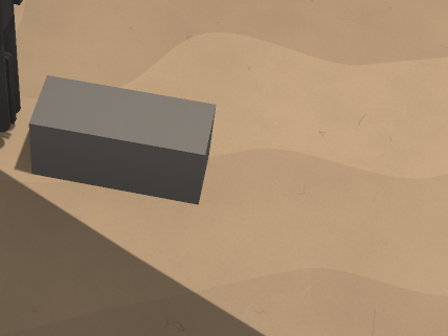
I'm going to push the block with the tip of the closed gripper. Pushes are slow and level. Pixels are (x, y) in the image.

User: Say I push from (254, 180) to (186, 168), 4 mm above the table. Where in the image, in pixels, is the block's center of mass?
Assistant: (122, 139)

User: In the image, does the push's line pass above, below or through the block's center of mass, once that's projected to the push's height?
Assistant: Through it

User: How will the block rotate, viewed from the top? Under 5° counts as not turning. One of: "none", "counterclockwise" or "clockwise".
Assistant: none
